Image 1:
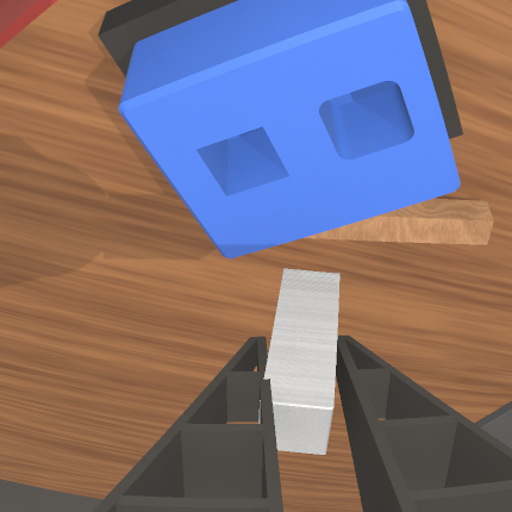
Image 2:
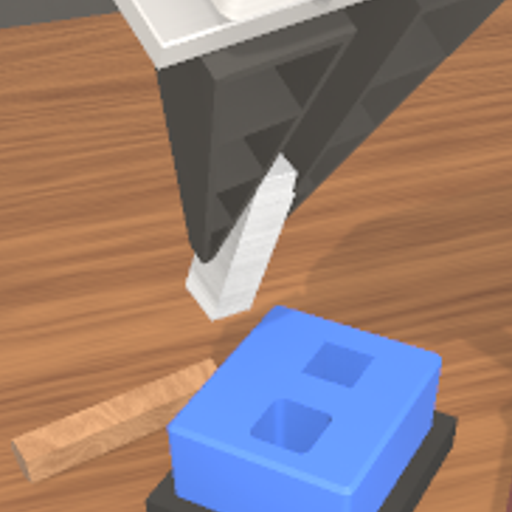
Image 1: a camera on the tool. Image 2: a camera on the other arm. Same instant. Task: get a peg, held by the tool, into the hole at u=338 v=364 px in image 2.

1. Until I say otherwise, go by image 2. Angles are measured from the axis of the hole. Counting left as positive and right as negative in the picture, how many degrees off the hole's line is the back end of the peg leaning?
-18°
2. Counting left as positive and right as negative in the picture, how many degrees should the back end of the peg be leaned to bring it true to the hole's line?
18°
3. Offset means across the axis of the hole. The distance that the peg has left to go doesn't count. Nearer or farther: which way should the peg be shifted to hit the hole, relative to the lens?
Nearer
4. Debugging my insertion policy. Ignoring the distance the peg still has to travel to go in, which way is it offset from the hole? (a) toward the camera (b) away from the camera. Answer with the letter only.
b
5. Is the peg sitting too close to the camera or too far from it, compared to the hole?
Too far
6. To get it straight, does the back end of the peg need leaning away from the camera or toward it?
Away from the camera
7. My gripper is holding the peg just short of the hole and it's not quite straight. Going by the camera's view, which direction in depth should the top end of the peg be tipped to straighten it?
Away from the camera
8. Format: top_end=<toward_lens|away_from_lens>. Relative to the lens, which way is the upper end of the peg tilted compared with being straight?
top_end=toward_lens
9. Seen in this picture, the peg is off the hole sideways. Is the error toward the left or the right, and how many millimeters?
Toward the left, 39.2 mm
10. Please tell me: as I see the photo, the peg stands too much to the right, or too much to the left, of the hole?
Too much to the left
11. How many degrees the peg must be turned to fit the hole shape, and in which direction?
24° counterclockwise
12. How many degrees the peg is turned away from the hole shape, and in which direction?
24° clockwise
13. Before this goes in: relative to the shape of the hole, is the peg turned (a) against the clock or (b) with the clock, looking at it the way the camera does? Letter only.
b
